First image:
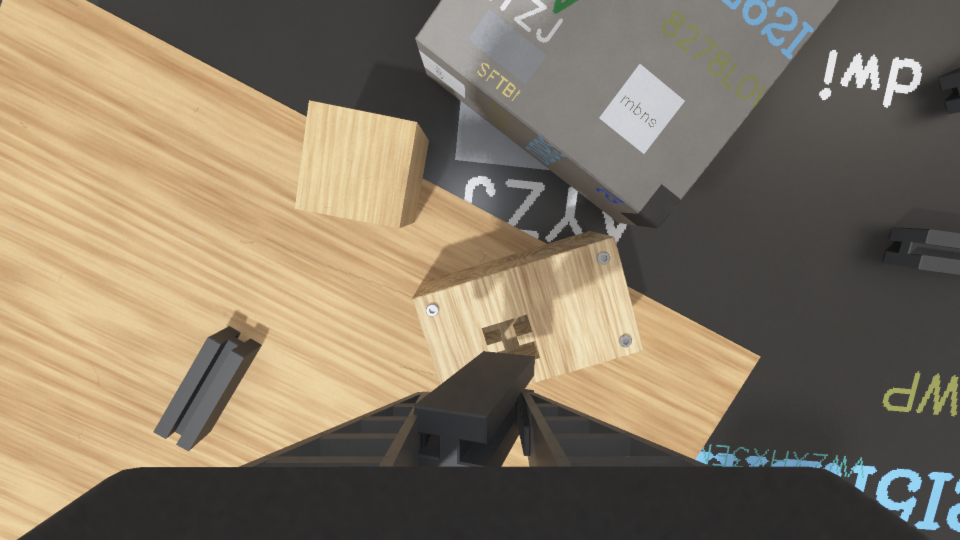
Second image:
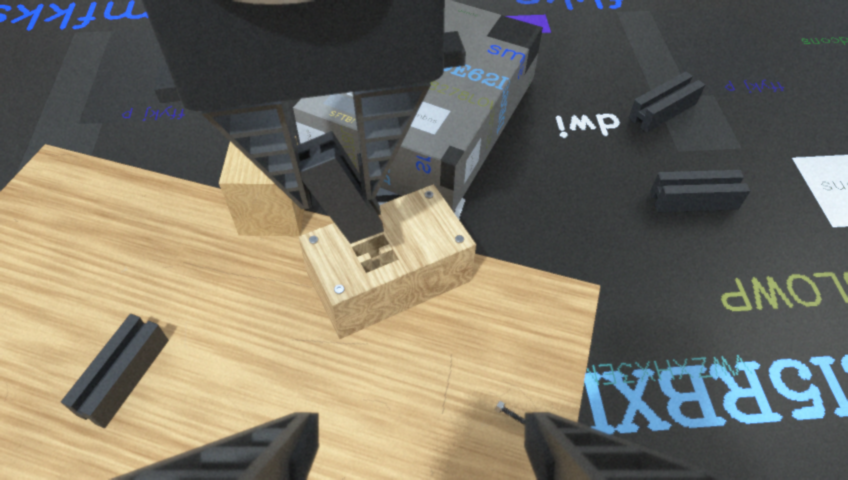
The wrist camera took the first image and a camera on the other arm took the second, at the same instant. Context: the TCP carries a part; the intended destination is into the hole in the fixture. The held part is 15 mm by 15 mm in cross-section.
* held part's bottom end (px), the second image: [365, 224]
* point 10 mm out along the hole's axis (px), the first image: [513, 353]
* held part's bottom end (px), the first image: [508, 379]
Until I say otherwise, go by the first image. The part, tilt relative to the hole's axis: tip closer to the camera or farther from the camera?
farther
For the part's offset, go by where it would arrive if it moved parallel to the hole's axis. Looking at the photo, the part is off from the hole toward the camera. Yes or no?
No
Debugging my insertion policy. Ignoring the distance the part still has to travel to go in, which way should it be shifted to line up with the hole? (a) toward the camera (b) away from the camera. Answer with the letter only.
a
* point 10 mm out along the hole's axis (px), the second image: [373, 239]
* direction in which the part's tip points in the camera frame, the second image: [0.34, 0.57, 0.75]
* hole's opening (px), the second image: [375, 253]
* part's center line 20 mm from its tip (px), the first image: [487, 403]
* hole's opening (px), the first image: [510, 343]
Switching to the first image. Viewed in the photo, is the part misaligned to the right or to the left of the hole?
Left
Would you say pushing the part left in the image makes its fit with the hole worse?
Yes
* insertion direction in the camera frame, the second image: [-0.01, 0.60, 0.80]
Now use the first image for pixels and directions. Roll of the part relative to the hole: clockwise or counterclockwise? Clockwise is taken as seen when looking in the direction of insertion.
clockwise
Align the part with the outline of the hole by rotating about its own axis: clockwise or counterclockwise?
counterclockwise
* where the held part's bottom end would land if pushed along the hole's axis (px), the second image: [369, 258]
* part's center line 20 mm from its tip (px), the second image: [344, 194]
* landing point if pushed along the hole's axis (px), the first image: [502, 350]
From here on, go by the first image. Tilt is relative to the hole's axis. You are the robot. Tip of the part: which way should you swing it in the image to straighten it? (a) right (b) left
b
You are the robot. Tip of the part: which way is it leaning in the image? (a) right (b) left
a
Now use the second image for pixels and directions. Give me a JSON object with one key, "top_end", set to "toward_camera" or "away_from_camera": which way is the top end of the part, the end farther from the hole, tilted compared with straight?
{"top_end": "away_from_camera"}
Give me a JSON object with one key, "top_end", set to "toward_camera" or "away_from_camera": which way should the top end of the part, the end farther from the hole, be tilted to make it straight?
{"top_end": "toward_camera"}
